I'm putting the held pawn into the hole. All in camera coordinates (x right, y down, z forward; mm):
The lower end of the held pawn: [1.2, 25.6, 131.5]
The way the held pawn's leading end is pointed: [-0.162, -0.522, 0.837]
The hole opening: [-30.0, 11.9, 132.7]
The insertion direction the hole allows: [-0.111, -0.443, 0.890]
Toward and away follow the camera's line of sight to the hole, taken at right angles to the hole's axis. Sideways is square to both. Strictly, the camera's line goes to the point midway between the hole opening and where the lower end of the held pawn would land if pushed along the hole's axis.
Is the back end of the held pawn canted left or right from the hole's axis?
right
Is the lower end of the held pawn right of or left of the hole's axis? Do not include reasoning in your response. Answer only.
right
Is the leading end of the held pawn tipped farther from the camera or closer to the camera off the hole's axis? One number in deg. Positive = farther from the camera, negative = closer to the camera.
-5
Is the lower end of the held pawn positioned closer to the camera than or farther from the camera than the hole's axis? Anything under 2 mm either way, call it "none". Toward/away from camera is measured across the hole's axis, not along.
farther
